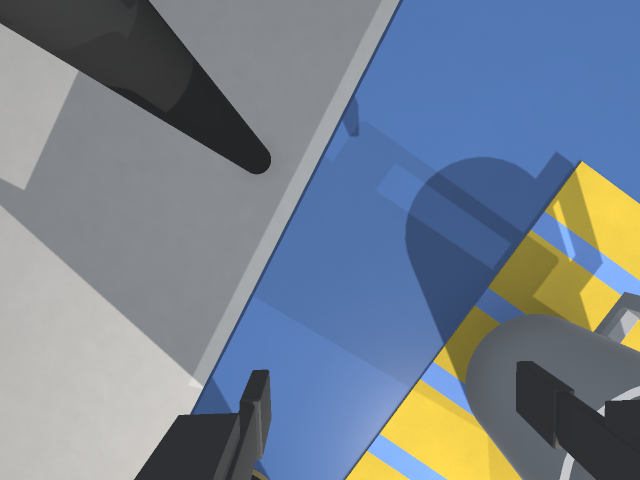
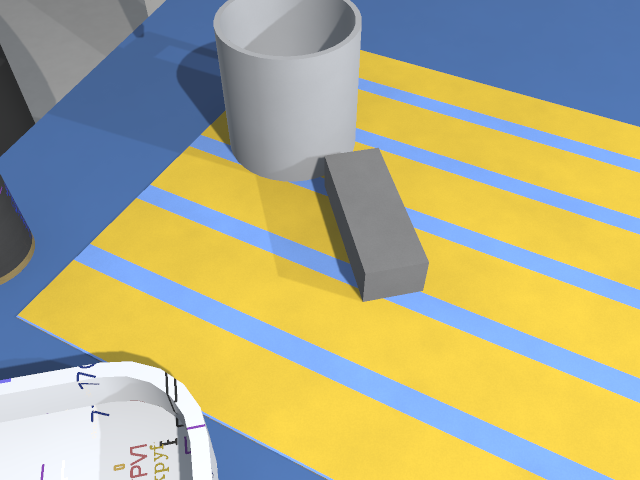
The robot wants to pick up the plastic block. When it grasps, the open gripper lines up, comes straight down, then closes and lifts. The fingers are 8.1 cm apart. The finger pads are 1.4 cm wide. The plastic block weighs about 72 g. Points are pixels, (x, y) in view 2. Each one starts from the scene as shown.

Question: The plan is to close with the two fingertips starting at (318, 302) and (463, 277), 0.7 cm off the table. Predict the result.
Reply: It's held firmly, and lifts cleanly.

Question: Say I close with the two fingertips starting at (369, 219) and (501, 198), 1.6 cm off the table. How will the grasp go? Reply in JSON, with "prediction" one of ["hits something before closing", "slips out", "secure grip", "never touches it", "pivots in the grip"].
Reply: {"prediction": "hits something before closing"}

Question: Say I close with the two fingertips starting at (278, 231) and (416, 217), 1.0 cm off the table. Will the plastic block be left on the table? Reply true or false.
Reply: false

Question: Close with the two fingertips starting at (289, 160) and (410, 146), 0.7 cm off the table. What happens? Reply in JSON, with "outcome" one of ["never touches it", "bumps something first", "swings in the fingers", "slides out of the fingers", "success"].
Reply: {"outcome": "bumps something first"}

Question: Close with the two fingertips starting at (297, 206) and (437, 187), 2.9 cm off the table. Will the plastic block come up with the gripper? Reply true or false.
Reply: false

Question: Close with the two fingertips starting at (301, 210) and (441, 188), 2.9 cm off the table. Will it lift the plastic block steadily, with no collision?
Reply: No.
